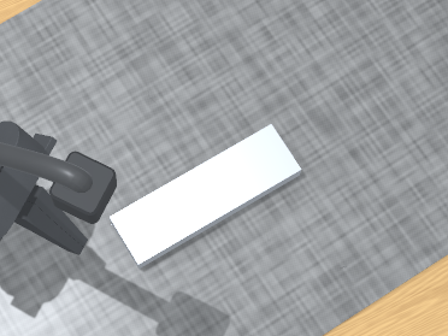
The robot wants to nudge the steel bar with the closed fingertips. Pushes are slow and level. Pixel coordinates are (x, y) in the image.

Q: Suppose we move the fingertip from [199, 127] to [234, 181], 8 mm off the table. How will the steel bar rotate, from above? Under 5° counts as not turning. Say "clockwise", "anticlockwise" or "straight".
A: clockwise

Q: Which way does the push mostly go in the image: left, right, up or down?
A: down
